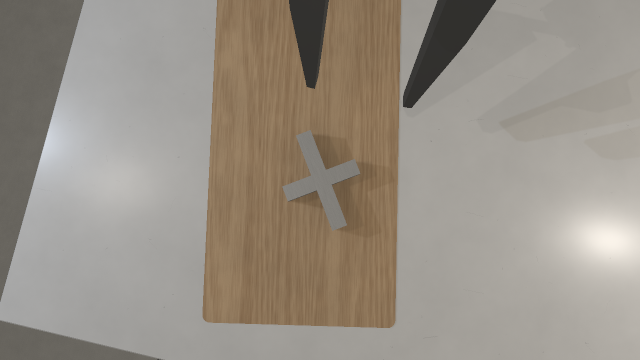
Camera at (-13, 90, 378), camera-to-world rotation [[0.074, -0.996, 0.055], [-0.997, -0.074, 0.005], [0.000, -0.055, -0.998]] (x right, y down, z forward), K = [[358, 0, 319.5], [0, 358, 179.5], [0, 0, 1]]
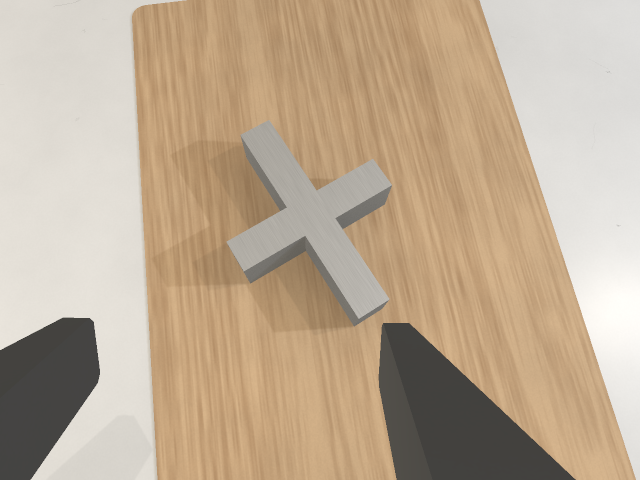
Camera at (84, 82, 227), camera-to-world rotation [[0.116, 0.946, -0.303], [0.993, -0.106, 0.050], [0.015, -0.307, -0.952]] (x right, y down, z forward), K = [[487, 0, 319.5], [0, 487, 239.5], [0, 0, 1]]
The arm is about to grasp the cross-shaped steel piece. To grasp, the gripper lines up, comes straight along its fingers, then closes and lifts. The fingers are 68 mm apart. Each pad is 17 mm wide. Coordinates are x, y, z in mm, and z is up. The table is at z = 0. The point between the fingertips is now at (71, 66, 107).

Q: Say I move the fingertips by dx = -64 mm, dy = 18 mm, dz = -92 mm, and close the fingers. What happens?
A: It's held firmly, and lifts cleanly.

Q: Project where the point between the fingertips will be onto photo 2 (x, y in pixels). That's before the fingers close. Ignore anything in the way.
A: (298, 223)

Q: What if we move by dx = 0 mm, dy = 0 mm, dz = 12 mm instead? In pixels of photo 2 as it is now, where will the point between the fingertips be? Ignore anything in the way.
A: (231, 344)

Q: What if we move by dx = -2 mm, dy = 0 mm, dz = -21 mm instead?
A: (248, 348)

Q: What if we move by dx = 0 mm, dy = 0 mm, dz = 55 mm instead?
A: (178, 310)

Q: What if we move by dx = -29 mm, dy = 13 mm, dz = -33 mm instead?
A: (287, 262)

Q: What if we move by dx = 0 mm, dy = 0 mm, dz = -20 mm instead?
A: (249, 356)

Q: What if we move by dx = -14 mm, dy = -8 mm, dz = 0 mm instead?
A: (201, 295)
